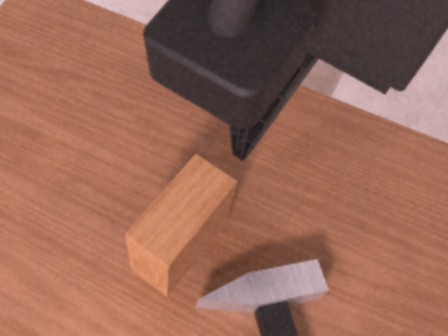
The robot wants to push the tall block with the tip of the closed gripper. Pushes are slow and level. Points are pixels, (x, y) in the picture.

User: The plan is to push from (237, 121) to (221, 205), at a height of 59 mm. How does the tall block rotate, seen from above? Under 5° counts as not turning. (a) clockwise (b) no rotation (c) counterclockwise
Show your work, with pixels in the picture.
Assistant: In the picture, it goes mostly down.
The center of mass is at (180, 228). Projected to the push's height, it's at (182, 210).
The push's line passes right of the center of mass.
Pushing down, right of the center of mass, turns it clockwise.
Answer: a
